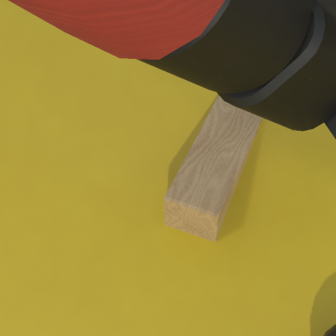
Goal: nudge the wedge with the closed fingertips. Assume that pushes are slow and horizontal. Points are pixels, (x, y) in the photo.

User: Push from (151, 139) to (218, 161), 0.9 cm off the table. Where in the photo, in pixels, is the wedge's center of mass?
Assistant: (210, 174)

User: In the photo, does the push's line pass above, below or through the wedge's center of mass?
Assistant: Above it

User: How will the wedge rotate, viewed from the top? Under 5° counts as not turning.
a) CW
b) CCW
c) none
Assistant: a
